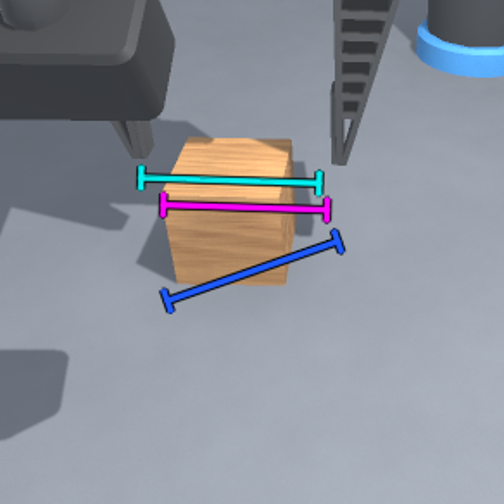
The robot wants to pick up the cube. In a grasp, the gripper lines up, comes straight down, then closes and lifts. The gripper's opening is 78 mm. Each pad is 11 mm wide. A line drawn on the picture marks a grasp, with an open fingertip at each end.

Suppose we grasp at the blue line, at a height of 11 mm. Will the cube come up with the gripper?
No.
